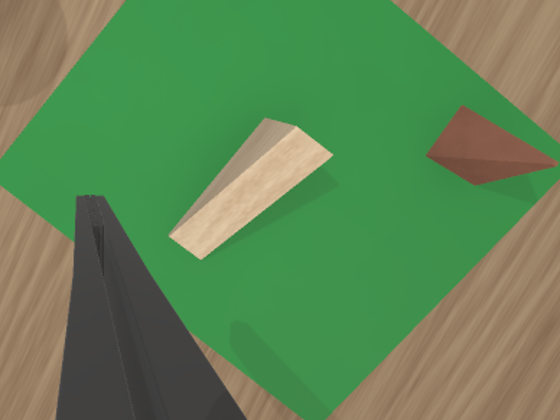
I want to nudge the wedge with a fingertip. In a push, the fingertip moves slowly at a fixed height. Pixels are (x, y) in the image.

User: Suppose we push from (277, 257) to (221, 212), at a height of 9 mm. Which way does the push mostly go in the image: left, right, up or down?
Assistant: left

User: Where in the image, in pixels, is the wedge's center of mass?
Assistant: (254, 177)

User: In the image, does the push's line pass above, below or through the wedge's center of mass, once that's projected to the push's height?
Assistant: Below it

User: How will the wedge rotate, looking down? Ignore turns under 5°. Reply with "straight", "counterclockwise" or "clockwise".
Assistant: clockwise
